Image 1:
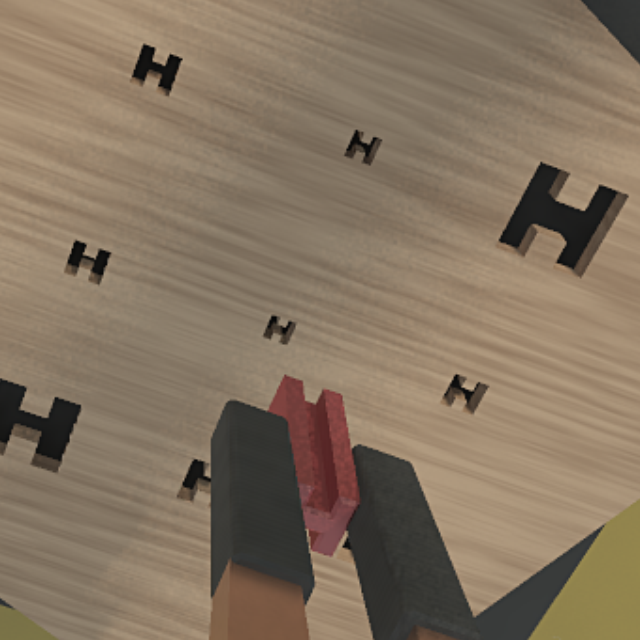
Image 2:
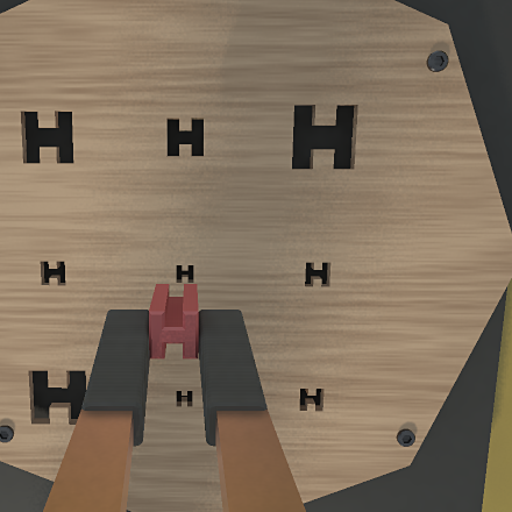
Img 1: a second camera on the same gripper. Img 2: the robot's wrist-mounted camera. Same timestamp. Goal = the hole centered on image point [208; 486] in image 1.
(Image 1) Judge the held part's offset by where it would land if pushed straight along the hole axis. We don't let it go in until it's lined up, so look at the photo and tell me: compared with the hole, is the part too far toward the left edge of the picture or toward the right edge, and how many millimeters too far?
Toward the right edge, 16.5 mm
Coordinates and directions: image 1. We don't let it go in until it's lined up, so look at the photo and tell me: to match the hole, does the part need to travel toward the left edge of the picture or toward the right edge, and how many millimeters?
Toward the left edge, 16.5 mm
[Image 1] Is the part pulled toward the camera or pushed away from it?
pulled
